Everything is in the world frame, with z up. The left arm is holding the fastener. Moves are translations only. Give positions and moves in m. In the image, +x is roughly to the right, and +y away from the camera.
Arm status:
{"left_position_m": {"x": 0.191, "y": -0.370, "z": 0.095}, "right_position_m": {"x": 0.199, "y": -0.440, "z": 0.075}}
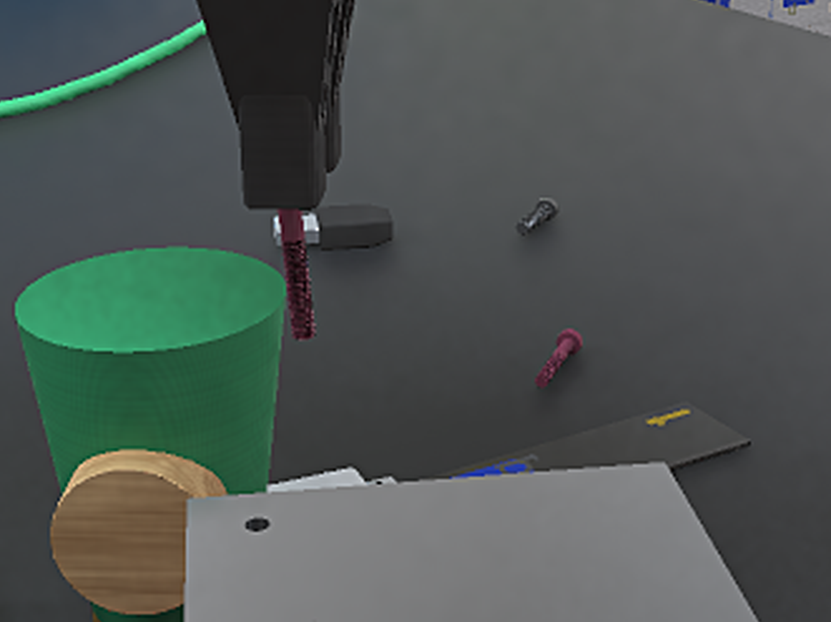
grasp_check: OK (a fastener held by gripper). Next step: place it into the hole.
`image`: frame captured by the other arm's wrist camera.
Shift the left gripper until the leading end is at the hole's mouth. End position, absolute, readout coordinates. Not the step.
{"x": 0.184, "y": -0.369, "z": 0.068}
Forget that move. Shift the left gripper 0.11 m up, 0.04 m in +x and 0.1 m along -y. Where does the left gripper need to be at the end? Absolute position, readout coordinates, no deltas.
{"x": 0.231, "y": -0.470, "z": 0.205}
